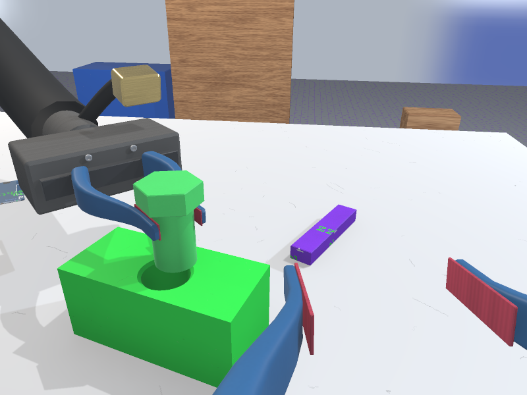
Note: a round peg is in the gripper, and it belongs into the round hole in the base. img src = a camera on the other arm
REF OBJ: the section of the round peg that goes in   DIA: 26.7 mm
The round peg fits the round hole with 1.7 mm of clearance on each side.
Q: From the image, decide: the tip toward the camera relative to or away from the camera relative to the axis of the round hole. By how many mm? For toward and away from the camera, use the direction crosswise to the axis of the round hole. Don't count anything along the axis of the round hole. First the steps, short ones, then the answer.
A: Tip at (176, 260), round hole at (165, 272)
Gap along the axis ≈ 0.2 mm
Pushed straight in, it lands at (176, 260)
Its miss has a component of 10.7 px away from the camera
Scale that way ≈ 0.92 px/mm
Offset = 10.7 / 0.92 = 11.6 mm
So: 11.6 mm away
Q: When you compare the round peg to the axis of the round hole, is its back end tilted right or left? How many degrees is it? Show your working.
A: Tip at (176, 260)
50 mm back along its center line: (169, 189)
If it were straight, that would be at (169, 189)
The difference has a component of 0.0 px right
At about 1.74 px/mm, that's 0.0 / 1.74 = 0.0 mm
Its back end leans asin(0.0 / 50) = 0° that way
So: 0°
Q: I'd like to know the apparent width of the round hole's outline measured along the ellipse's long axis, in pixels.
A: 51
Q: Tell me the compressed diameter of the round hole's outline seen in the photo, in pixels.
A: 29
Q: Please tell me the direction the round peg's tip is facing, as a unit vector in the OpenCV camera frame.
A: [-0.01, 0.89, 0.45]
